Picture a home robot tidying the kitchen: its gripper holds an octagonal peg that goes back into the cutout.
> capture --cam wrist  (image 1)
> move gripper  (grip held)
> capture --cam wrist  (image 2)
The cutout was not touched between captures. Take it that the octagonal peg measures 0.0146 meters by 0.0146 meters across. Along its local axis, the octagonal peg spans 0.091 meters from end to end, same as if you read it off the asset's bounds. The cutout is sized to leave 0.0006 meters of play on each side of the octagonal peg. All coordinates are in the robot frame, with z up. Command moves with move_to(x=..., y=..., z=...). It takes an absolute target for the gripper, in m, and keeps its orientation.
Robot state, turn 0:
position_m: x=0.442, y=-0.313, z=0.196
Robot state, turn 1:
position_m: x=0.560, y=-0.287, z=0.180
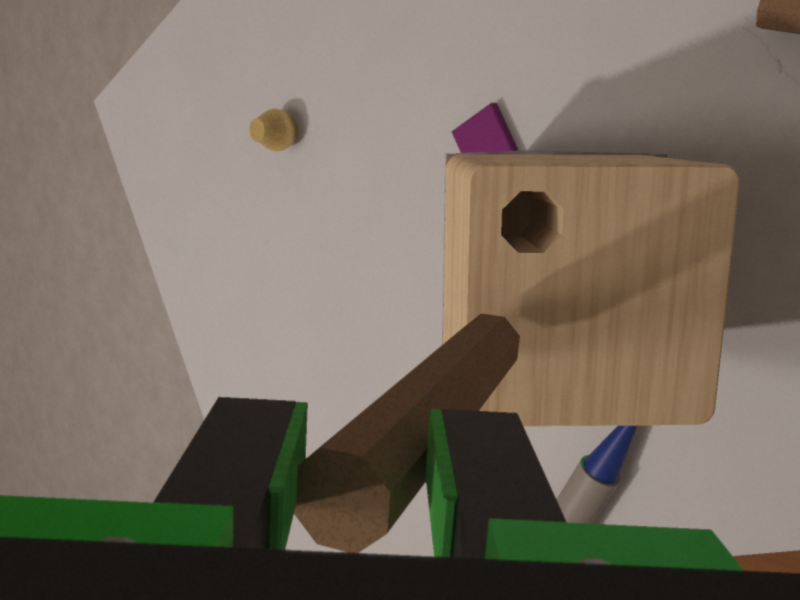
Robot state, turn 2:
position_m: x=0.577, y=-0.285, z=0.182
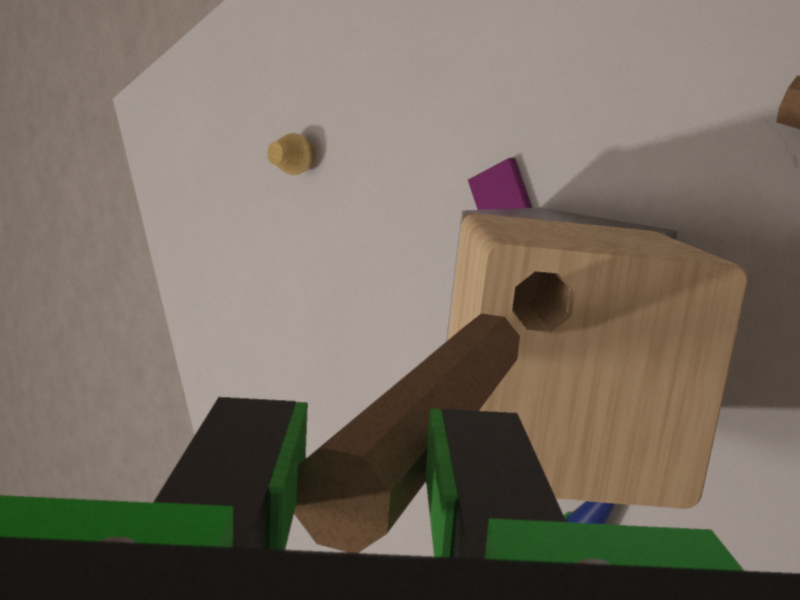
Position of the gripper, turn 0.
x=0.442, y=-0.313, z=0.196
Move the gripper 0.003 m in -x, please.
move_to(x=0.574, y=-0.285, z=0.182)
